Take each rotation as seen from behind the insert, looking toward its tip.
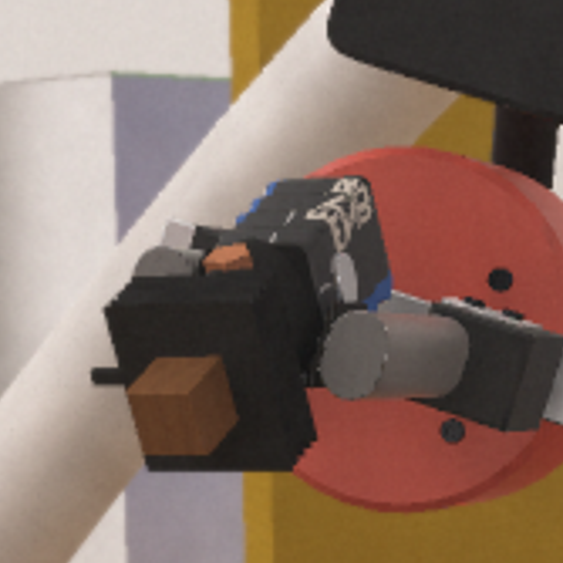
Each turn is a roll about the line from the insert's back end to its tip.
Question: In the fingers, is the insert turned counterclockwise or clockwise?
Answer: Clockwise
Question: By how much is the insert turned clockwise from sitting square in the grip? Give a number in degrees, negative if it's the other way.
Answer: +21
